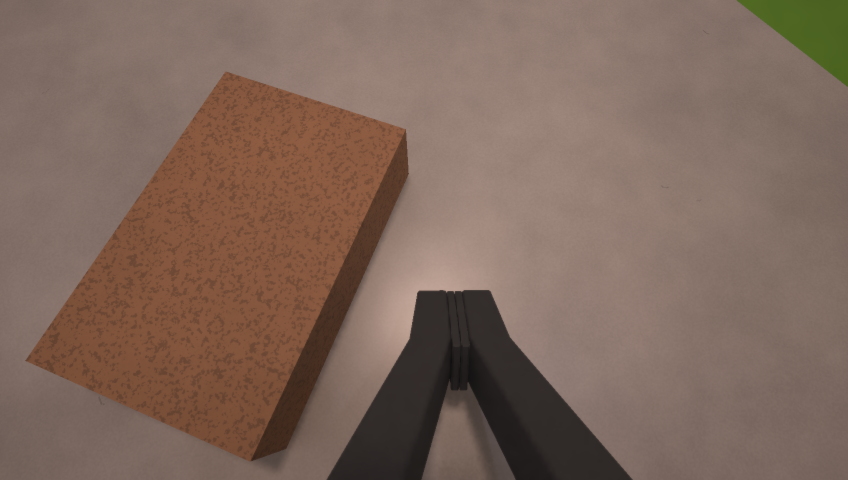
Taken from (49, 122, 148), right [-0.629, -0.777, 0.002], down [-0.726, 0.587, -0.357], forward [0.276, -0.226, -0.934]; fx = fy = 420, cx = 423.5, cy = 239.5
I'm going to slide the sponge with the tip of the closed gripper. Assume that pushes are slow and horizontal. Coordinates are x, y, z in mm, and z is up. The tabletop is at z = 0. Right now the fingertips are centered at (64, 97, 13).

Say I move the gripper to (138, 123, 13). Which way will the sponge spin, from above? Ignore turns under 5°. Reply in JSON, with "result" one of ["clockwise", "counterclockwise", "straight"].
{"result": "counterclockwise"}
